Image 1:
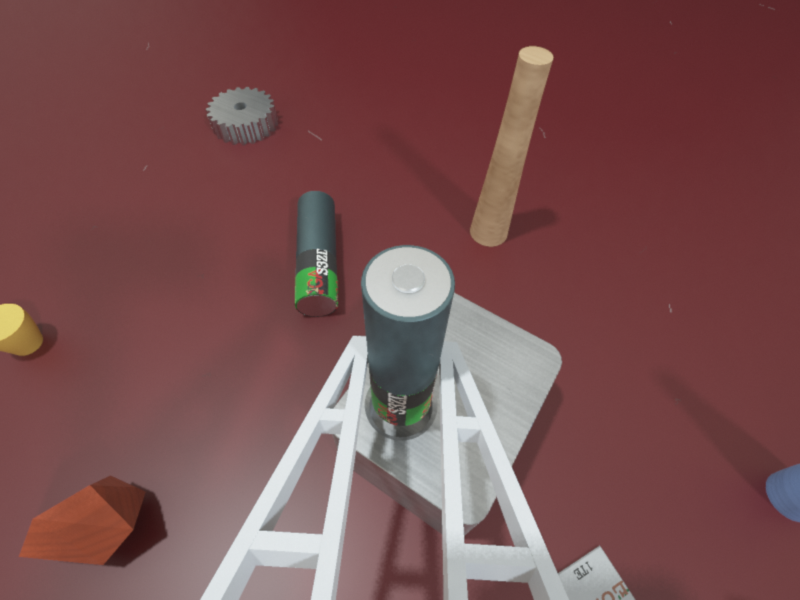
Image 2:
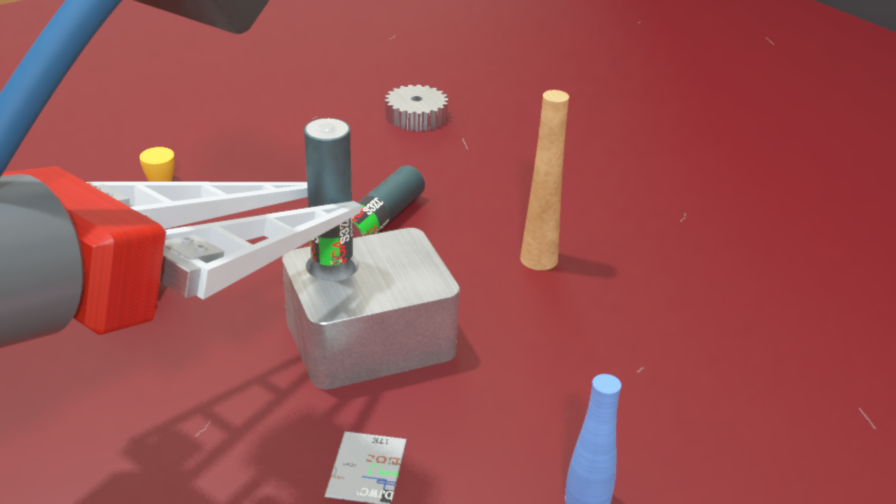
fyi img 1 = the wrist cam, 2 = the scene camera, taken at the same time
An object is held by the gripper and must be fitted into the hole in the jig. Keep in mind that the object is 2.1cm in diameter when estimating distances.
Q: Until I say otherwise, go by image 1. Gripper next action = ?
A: It's lined up and straight, so push it straight in.
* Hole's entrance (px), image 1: (401, 403)
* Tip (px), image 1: (401, 396)
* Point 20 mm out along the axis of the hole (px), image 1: (402, 382)
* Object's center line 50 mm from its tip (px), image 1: (405, 325)
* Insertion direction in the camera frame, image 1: [-0.02, 0.55, 0.83]
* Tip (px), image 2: (331, 253)
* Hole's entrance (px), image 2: (332, 265)
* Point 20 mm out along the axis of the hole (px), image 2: (331, 232)
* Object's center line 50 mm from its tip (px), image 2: (328, 166)
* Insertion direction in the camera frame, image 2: [-0.04, 0.81, 0.58]
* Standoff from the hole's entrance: 7.1 mm
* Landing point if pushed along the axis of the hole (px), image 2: (332, 265)
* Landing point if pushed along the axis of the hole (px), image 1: (401, 403)
